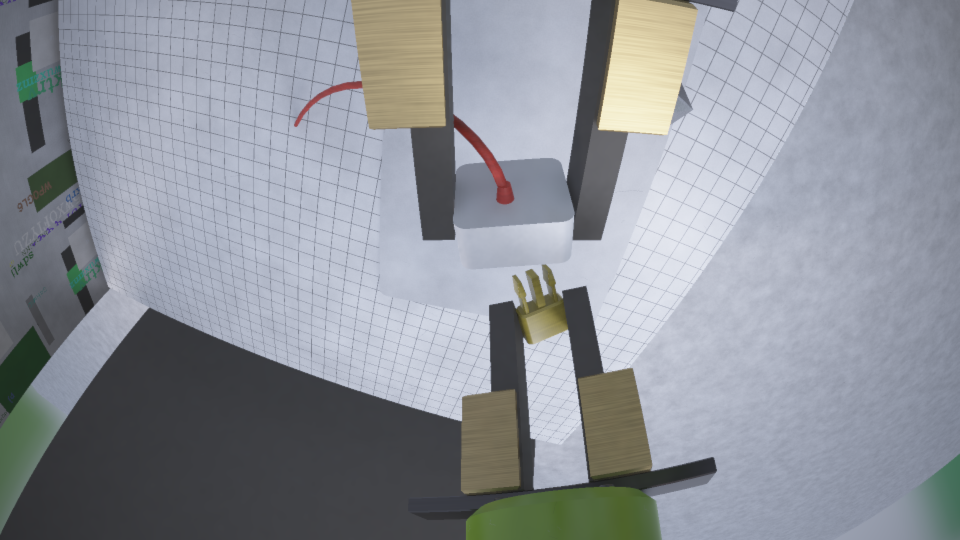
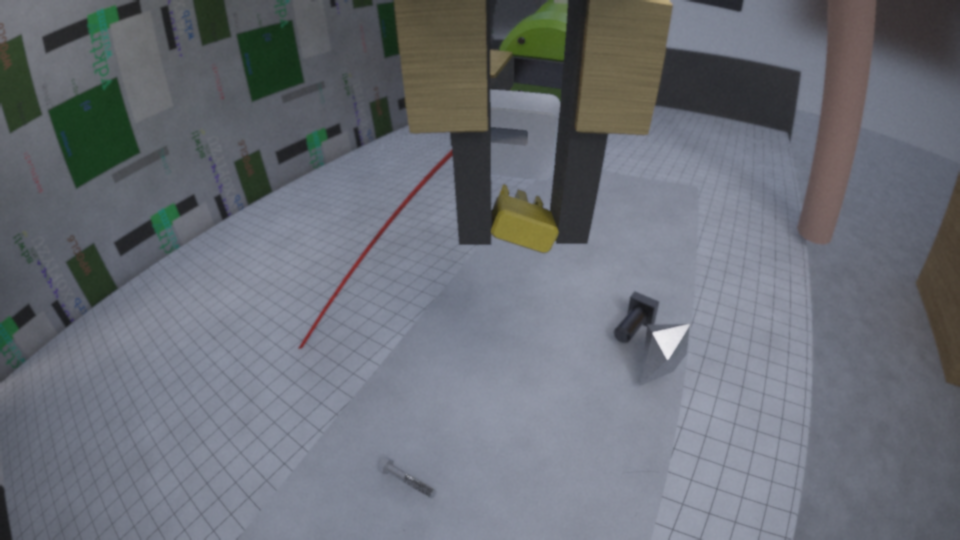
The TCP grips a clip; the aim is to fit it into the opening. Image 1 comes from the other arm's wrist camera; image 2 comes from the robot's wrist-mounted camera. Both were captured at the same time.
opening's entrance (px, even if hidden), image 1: (508, 240)
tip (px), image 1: (531, 272)
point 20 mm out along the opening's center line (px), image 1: (510, 277)
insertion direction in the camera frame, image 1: [-0.10, -0.67, -0.74]
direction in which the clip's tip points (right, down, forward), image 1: [-0.27, -0.84, -0.47]
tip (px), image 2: (518, 198)
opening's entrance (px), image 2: (507, 136)
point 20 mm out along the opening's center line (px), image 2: (500, 160)
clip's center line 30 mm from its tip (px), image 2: (524, 228)
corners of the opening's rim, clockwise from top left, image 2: (487, 126), (528, 130), (527, 146), (487, 142)
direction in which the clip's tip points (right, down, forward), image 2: [0.01, -0.49, 0.87]
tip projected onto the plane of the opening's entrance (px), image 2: (527, 158)
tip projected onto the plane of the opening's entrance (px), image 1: (530, 219)
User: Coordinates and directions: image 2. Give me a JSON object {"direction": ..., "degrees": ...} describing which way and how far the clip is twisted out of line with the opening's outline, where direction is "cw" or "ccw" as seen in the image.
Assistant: {"direction": "cw", "degrees": 18}
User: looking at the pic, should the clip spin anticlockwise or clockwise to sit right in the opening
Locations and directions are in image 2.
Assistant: anticlockwise
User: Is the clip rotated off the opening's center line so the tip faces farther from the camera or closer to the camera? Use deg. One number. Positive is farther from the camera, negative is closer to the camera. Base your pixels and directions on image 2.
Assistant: 20
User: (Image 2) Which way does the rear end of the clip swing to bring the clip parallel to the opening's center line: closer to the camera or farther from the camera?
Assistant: farther
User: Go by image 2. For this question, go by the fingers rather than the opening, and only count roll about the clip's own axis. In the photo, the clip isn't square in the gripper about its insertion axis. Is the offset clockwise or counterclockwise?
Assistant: Clockwise
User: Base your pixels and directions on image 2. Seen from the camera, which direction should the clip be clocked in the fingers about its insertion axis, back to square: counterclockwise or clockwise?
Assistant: counterclockwise
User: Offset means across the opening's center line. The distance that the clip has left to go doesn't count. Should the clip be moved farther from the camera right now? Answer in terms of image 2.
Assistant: No
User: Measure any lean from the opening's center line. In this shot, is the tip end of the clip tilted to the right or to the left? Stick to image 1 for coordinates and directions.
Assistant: It's tilted to the left.
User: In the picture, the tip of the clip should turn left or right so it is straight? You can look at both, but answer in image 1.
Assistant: right
